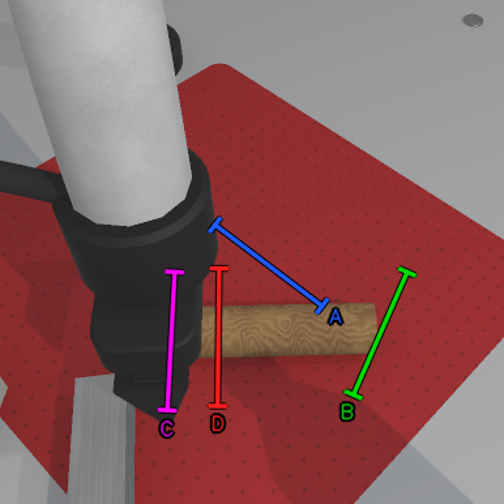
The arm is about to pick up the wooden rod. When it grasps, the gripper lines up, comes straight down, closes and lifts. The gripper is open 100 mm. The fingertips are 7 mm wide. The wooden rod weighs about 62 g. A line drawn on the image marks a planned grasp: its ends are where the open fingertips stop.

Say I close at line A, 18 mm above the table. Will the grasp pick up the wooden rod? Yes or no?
No
